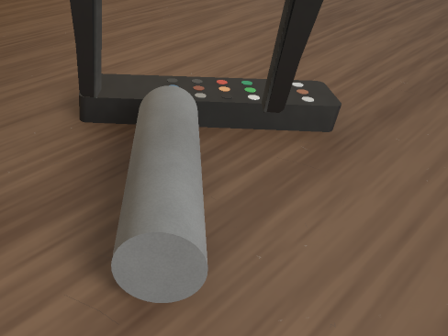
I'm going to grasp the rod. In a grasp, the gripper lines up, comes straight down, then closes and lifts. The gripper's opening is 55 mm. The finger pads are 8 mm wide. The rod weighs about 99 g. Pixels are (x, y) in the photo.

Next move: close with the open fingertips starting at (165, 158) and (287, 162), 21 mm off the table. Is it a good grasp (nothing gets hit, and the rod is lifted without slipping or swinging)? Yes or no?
No
